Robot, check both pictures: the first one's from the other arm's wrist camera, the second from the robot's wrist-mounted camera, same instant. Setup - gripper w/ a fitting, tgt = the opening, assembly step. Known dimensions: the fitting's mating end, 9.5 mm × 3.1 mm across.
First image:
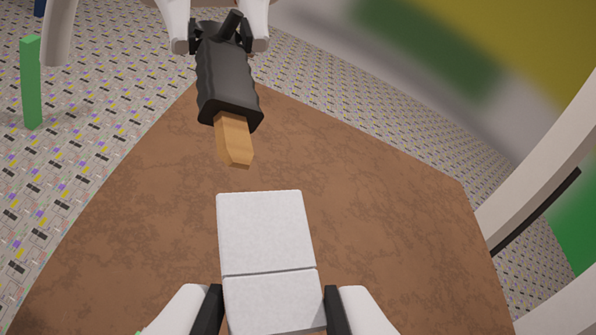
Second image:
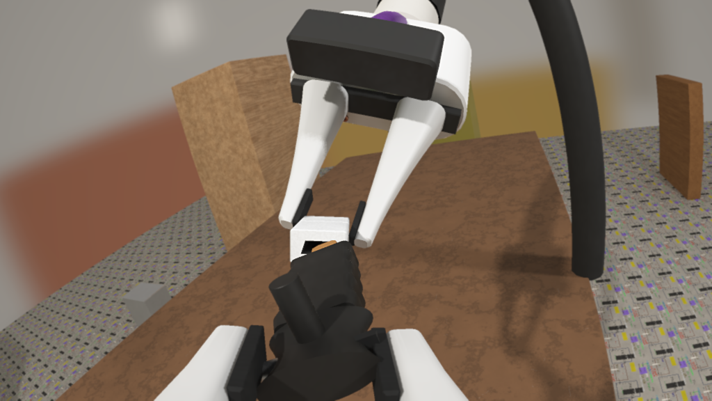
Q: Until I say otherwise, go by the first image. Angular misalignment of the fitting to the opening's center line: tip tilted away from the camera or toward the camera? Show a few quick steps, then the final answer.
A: Tip at (239, 166)
50 mm back along its center line: (221, 54)
If it were straight, that would be at (231, 42)
The difference has a component of 9.7 px away from the camera
At about 2.3 px/mm, that's 9.7 / 2.3 = 4.2 mm
Its rear end leans asin(4.2 / 50) = 5° that way, so its tip points toward the camera
Final answer: Toward

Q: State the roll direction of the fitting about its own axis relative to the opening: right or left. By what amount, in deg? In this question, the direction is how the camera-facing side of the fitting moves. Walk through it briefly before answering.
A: Across its tip, its midline runs from (229, 164) to (249, 167)
Matched to the opening, that would run from (228, 167) to (251, 165)
So it's rolled about 23° right
Final answer: Right, 23°

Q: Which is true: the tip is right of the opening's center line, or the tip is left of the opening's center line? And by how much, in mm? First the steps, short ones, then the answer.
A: Tip at (239, 166), opening at (256, 203)
Gap along the axis ≈ 8.6 mm
Pushed straight in, it lands at (243, 198)
Its miss has a component of 13.2 px left
Scale that way ≈ 4.36 px/mm
Offset = 13.2 / 4.36 = 3.0 mm
Final answer: Left, 3.0 mm

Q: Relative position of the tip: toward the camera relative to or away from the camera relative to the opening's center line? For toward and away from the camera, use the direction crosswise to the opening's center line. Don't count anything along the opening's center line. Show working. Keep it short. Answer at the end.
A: The first image: tip at (239, 166), opening at (256, 203)
The second image: tip at (325, 245), opening at (317, 247)
Let g be the gap along the axis, d the offset away from the first image's camera, and s the offset to the right in the first image
s ≈ -3.0 mm
In the first image it looks 9.2 mm out along the axis: 0.9 g - 0.44 d - 0.01 s = 9.2
In the second image it looks -1.8 mm out along the axis: 0.26 g + 0.92 d + 0.28 s = -1.8
Solving: g = 8.5 mm, d = -3.4 mm
Final answer: Toward

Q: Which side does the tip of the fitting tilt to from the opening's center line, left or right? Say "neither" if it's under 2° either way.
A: Right

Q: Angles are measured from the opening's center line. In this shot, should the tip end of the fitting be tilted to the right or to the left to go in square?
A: It should be tilted to the left.
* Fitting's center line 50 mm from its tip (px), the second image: (320, 328)
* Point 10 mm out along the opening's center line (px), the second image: (314, 255)
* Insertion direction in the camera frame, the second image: [0.01, -0.11, 0.99]
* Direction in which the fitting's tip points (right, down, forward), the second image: [-0.05, -0.20, 0.98]
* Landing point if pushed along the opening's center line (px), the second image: (328, 239)

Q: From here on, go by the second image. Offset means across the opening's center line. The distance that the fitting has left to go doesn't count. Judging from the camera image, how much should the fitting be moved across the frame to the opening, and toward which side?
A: 3.5 mm toward the left

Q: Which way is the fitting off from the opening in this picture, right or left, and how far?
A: Right, 3.5 mm
